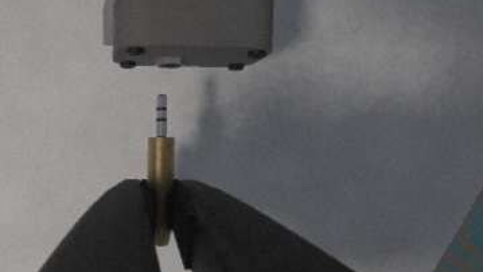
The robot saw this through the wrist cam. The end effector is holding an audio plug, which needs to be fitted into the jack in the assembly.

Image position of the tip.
[161, 94]
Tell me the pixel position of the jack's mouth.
[169, 65]
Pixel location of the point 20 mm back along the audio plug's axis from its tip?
[160, 156]
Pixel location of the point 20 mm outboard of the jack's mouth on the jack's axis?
[169, 127]
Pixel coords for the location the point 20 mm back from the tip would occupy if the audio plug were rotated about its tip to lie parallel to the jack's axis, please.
[160, 156]
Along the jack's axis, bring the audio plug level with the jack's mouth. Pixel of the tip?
[162, 65]
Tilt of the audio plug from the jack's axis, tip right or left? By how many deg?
0 degrees
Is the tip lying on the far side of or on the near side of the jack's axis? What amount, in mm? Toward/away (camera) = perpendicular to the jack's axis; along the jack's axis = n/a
Hard to tell from this view: somewhere between 7.0 mm to the near side and 4.0 mm to the far side. I'd look again from closer, or from another side.
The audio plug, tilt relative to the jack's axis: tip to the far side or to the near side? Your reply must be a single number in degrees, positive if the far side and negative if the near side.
0
